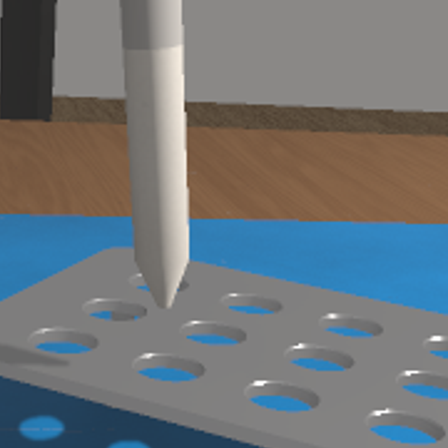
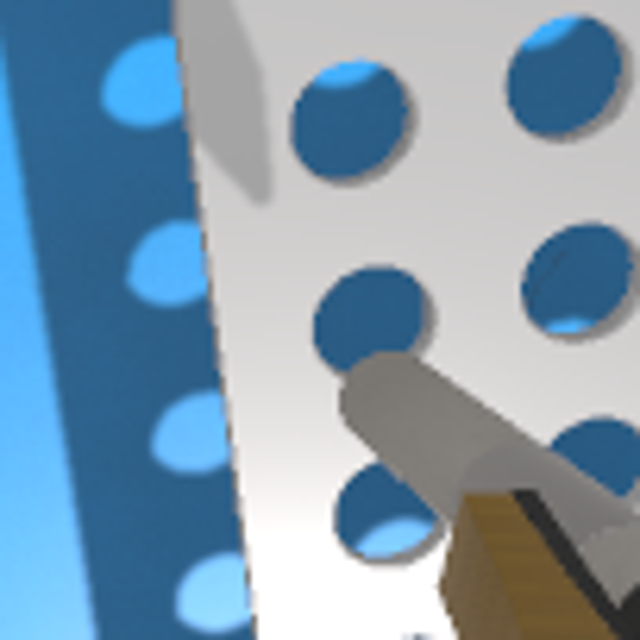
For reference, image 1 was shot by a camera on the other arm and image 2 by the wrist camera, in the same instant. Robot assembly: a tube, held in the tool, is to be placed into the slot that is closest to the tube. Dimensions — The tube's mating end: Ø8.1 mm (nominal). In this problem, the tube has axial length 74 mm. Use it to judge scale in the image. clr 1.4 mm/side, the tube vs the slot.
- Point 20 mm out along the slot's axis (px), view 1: (181, 243)
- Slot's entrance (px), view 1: (168, 366)
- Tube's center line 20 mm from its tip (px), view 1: (158, 170)

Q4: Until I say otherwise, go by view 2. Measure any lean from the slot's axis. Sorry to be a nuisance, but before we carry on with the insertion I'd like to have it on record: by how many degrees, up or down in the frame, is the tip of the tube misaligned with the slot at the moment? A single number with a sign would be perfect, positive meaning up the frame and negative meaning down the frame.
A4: -6.4°

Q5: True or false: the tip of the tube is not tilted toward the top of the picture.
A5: True
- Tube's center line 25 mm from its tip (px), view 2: (459, 456)
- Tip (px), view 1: (164, 305)
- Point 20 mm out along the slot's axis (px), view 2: (459, 399)

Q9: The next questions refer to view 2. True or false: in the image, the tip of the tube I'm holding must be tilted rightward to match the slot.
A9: False

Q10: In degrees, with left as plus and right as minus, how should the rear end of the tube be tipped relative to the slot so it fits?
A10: -4.3°
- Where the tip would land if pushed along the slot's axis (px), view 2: (322, 337)
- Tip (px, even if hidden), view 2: (364, 379)
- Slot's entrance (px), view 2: (374, 325)
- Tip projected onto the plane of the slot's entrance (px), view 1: (157, 376)
